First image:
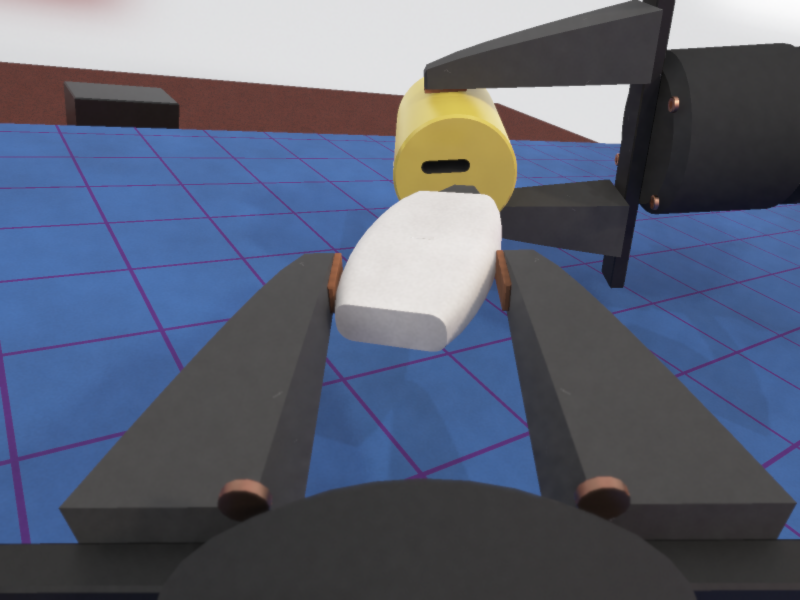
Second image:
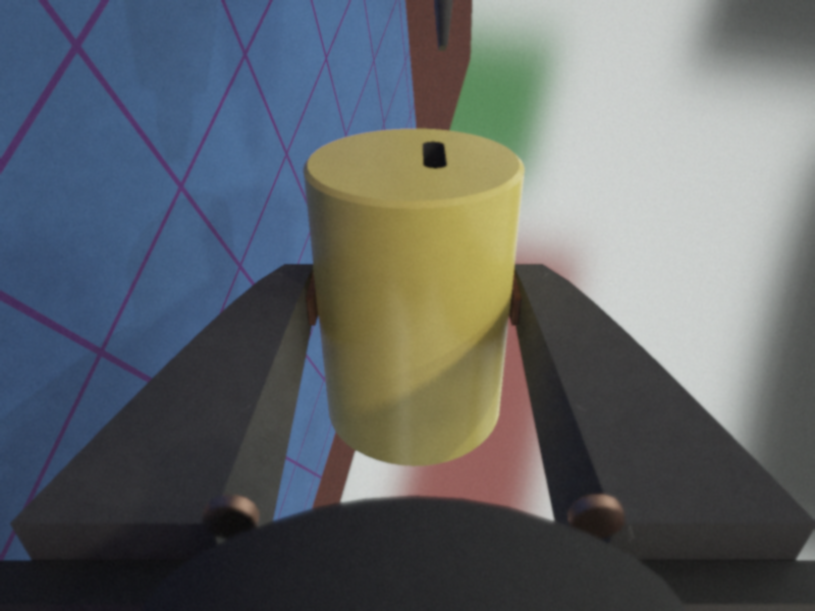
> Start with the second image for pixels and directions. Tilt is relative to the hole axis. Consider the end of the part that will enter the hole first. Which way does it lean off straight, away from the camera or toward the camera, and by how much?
Toward the camera, 16°
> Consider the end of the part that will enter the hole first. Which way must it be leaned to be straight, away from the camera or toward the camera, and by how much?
Away from the camera, 16°
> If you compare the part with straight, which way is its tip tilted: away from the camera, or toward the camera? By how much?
Toward the camera, 16 degrees
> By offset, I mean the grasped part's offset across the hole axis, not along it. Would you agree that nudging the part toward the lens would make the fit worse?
Yes
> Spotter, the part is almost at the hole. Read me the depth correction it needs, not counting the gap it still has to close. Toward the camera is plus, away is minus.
-4 mm
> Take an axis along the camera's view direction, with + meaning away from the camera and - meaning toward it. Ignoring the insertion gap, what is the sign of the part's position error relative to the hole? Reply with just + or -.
-
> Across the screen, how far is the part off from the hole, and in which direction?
1 mm to the right
